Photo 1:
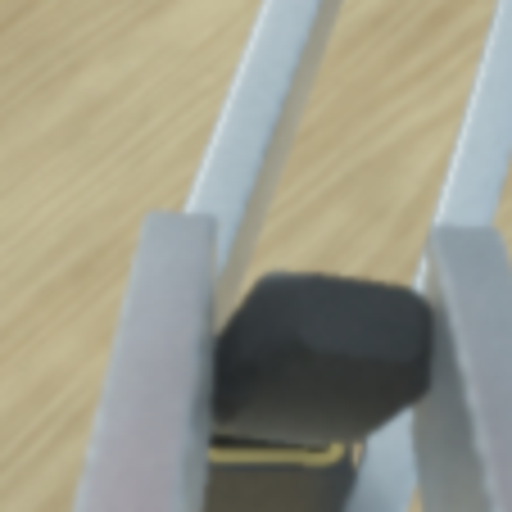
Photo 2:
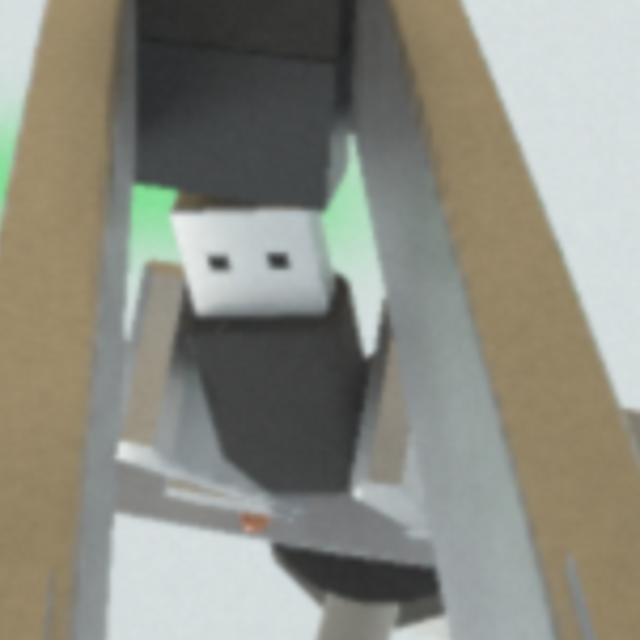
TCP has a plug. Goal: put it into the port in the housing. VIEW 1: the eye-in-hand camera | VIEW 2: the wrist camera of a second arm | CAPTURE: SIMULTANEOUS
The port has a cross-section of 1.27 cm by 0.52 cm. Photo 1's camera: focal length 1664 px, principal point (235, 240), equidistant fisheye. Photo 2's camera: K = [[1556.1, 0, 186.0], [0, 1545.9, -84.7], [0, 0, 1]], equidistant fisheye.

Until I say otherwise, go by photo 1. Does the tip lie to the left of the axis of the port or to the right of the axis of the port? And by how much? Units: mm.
0 mm

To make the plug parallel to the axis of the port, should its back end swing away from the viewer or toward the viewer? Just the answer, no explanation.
away

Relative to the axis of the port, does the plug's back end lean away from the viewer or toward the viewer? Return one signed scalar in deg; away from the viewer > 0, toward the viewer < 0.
-12

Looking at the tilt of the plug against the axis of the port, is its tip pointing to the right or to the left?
left

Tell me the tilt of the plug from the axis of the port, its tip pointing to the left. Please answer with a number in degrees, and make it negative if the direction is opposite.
11

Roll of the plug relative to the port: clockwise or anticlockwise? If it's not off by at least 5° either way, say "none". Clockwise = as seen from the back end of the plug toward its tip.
none

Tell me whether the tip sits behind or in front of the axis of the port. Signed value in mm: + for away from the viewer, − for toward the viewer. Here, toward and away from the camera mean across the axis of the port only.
0

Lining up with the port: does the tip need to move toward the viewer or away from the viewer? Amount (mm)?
0 mm
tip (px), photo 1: (263, 416)
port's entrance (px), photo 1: (262, 424)
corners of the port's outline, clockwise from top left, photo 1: (193, 396), (331, 400), (331, 452), (191, 449)
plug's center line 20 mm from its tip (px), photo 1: (314, 364)
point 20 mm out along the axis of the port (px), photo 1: (268, 323)
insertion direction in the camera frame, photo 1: [-0.01, 0.50, 0.86]
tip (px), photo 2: (240, 194)
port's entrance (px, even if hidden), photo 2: (241, 176)
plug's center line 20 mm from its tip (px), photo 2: (282, 365)
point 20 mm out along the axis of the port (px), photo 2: (232, 373)
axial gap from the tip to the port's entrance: 2 mm
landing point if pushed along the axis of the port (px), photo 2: (241, 177)
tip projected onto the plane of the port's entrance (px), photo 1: (262, 423)
